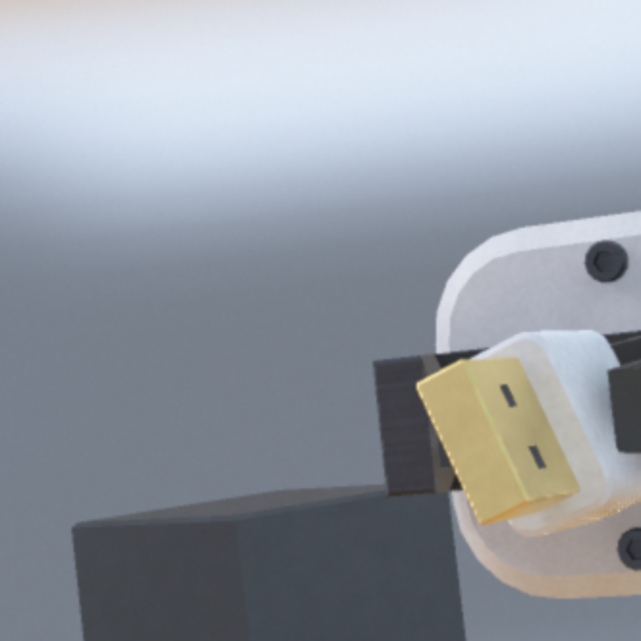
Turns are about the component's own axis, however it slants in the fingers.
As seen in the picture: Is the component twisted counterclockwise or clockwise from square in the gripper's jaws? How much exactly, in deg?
Counterclockwise, 20.2°
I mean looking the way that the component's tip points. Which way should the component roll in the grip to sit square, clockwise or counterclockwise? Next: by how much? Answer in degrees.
Counterclockwise, 20.2°
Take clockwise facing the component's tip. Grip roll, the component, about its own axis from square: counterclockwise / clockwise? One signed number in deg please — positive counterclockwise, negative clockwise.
20.2
